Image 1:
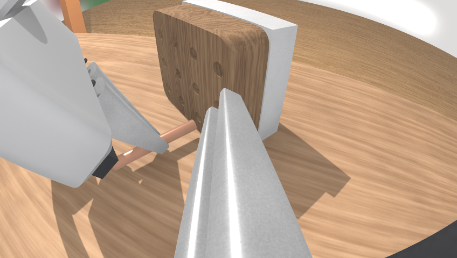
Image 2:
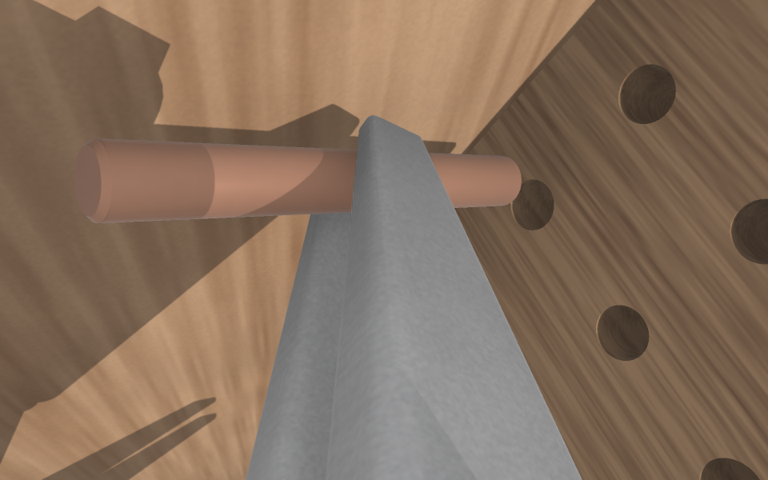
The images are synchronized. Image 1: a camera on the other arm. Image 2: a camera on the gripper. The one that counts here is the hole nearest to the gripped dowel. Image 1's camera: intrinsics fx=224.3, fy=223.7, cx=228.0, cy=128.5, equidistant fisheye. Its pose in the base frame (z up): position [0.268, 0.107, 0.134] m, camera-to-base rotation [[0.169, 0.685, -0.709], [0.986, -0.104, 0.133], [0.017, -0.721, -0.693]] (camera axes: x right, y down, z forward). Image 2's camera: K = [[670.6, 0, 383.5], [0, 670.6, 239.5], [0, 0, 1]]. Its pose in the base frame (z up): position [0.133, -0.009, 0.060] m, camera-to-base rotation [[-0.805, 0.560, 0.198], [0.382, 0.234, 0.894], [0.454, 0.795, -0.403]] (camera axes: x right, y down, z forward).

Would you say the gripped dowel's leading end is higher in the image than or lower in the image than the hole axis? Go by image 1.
lower
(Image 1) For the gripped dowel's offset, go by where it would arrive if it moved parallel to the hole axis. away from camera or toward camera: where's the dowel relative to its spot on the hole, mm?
away from camera, 4.1 mm
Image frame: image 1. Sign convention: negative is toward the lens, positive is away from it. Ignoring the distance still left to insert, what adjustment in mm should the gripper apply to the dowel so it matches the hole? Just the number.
-4.1
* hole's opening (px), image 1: (198, 117)
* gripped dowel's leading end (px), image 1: (194, 124)
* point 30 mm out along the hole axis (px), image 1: (165, 133)
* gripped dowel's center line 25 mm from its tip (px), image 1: (167, 137)
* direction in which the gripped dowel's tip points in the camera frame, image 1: [0.79, -0.42, 0.46]
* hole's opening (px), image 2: (531, 204)
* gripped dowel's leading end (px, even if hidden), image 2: (503, 180)
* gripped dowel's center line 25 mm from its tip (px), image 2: (406, 181)
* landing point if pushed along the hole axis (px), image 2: (516, 180)
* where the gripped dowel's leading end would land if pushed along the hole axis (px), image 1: (198, 122)
